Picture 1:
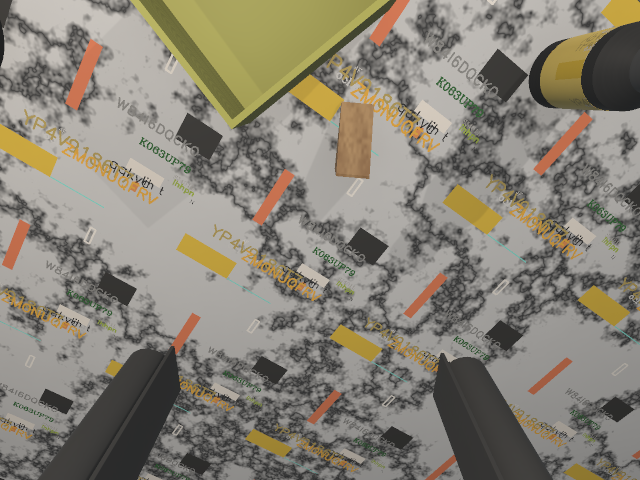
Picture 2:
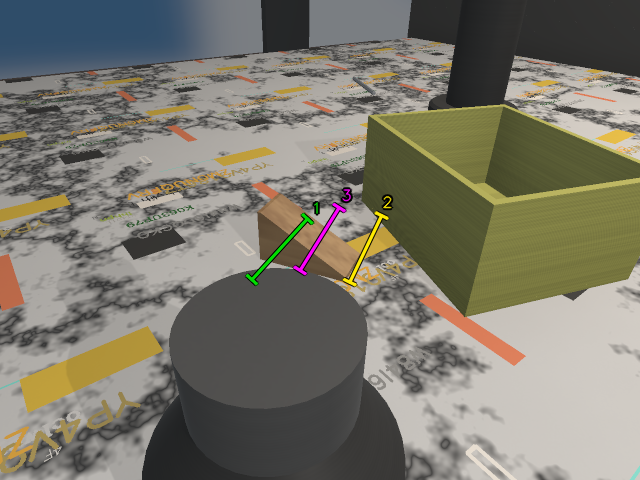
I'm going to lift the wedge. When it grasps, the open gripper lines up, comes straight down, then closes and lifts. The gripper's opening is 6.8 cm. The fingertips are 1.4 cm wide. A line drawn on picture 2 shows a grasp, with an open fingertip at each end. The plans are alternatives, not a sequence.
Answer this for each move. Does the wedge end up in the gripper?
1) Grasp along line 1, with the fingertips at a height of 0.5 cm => Yes.
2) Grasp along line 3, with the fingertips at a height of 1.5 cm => Yes.
